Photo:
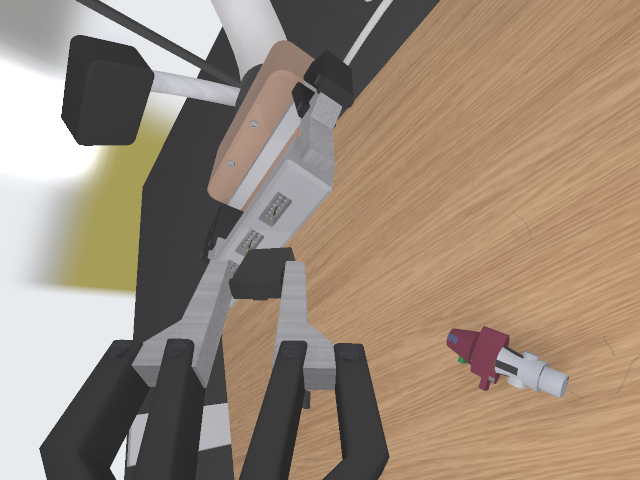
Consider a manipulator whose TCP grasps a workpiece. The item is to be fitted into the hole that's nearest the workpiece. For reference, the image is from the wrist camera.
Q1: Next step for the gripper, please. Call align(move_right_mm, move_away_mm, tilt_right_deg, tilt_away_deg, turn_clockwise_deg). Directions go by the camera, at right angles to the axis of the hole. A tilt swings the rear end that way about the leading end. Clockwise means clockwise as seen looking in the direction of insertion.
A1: align(-5.0, -2.5, 5, 2, -43)
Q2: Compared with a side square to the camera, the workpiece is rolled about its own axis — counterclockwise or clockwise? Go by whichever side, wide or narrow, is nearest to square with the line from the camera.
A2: Counterclockwise
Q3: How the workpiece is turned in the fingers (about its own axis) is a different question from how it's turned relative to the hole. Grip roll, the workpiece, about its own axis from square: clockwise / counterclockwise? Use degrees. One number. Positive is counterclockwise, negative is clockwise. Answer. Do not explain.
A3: +11
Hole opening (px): x=274, y=210
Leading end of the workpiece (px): x=272, y=255
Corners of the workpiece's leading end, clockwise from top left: x=248, y=249, x=291, y=246, x=296, y=262, x=253, y=264
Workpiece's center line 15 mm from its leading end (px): x=259, y=281
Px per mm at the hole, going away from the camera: 1.8
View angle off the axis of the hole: 36°
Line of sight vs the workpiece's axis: 42°
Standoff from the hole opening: 25.5 mm
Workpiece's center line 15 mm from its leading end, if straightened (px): x=263, y=283
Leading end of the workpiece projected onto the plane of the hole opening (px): x=283, y=218
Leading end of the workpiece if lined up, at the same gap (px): x=261, y=247
